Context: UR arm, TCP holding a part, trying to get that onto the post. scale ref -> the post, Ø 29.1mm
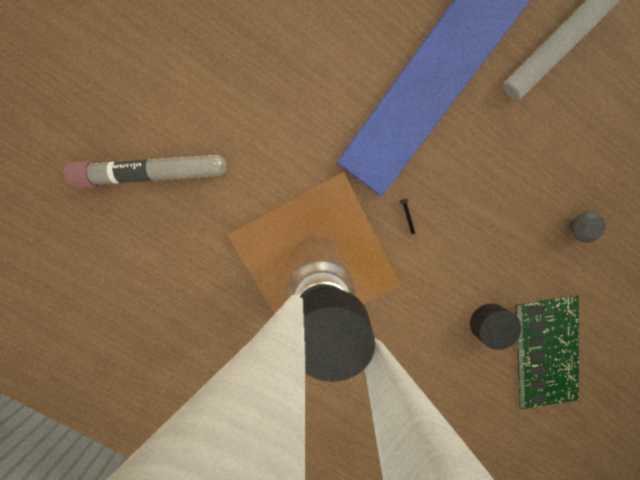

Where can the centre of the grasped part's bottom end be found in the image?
(330,323)
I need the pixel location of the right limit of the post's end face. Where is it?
(352,306)
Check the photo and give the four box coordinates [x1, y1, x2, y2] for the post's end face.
[294, 283, 352, 338]
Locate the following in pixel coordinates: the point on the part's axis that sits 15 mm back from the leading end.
(331,343)
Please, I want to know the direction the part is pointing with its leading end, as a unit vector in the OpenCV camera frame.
[0.02, -0.29, 0.96]
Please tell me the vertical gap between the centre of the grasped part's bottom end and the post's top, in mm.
13.3 mm
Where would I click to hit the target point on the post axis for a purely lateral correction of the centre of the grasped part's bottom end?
(325,323)
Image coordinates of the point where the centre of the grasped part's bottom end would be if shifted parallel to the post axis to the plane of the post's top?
(328,311)
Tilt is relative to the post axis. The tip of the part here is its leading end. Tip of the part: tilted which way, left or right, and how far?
4° to the right
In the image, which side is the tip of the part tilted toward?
Right
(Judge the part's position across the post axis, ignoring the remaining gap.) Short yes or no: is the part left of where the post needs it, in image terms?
No
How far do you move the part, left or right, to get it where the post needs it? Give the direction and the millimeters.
2.3 mm left
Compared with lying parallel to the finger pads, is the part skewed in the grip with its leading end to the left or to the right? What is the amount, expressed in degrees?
left, 1 degree
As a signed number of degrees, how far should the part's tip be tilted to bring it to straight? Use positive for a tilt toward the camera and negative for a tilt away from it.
-6°
